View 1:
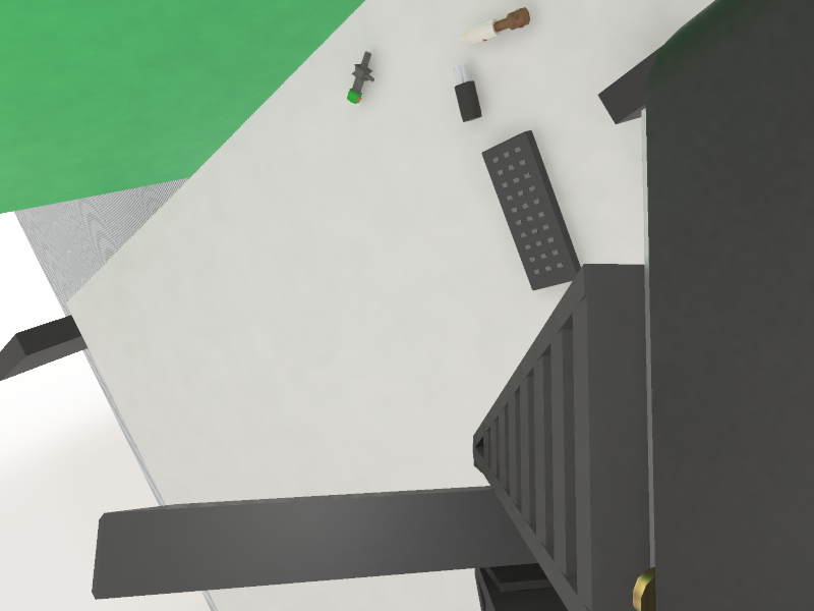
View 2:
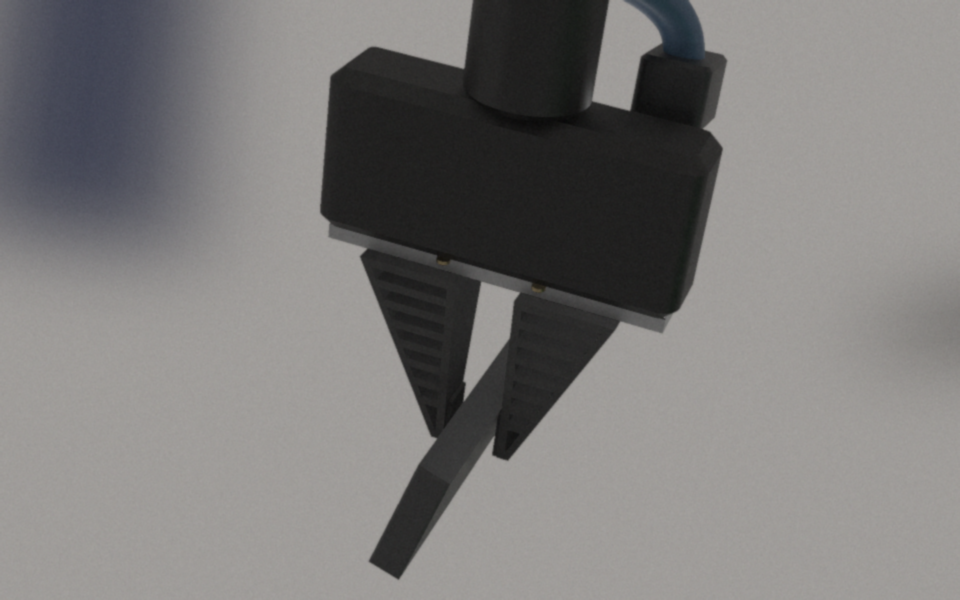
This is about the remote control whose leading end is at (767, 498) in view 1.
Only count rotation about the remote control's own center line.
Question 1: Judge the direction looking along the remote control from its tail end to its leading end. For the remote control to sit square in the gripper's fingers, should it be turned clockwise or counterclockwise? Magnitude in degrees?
16° clockwise

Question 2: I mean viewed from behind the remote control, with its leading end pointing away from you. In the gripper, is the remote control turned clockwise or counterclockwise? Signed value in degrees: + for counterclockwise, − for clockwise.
16

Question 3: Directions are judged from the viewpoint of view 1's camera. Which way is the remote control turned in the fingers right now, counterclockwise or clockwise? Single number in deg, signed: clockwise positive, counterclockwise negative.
-16

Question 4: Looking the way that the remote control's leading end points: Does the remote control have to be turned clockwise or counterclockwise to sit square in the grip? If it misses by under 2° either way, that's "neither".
Clockwise
